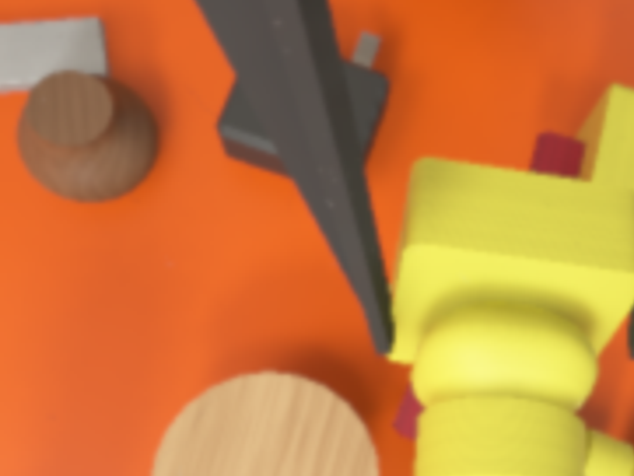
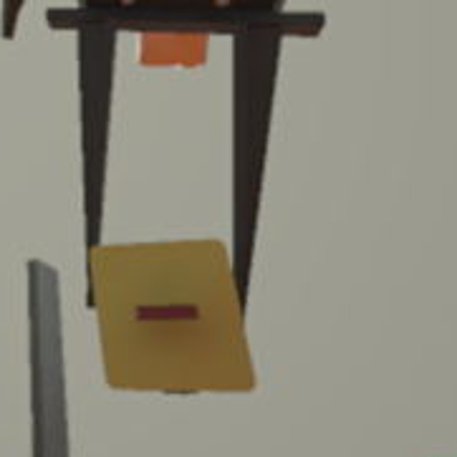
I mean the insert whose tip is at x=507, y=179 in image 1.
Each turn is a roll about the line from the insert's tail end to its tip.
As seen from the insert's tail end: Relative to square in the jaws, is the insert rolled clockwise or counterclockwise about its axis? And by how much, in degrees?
Clockwise, 12°

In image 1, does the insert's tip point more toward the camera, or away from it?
Away

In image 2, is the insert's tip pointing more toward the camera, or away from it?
Toward
